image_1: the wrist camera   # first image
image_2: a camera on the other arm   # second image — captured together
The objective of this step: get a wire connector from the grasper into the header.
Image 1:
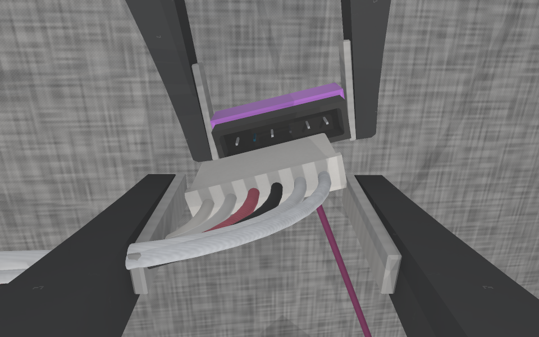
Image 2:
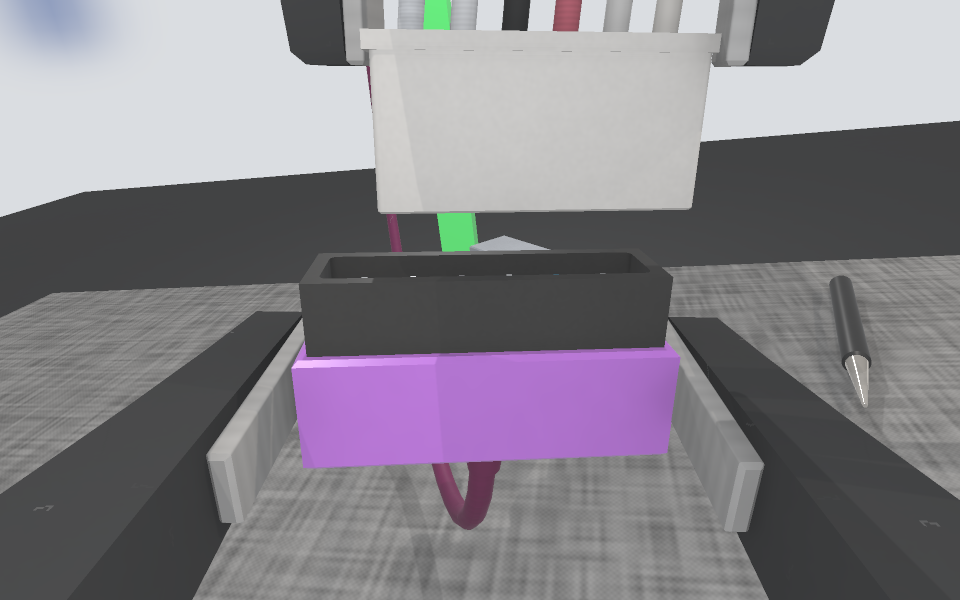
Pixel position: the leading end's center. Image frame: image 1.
(265, 160)

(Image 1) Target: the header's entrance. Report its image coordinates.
(281, 135)

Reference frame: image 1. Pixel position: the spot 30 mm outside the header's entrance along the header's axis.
(287, 174)

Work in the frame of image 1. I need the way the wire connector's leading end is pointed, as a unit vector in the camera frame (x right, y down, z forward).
[-0.01, -0.40, 0.92]

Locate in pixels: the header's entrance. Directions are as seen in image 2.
(485, 264)

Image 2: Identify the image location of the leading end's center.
(533, 205)

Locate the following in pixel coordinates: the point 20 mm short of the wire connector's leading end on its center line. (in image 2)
(539, 34)

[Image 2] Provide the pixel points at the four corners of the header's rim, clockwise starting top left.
(330, 256), (629, 252), (653, 272), (317, 278)

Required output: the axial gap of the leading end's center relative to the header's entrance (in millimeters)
6 mm

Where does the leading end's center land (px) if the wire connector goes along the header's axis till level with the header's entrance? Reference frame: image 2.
(531, 253)

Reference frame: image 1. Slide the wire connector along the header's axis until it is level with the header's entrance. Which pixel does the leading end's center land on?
(265, 153)

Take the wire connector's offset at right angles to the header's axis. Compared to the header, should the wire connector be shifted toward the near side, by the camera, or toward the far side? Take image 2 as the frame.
Toward the near side, 5 mm.

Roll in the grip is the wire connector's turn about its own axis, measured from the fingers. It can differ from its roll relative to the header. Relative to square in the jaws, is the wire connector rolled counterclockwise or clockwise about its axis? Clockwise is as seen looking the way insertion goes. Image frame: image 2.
counterclockwise

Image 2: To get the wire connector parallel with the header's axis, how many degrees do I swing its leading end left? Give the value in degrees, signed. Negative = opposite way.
0

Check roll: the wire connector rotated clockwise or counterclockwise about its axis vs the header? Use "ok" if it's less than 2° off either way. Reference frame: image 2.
ok

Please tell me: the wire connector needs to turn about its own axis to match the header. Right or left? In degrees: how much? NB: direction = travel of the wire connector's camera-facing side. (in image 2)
left, 1°
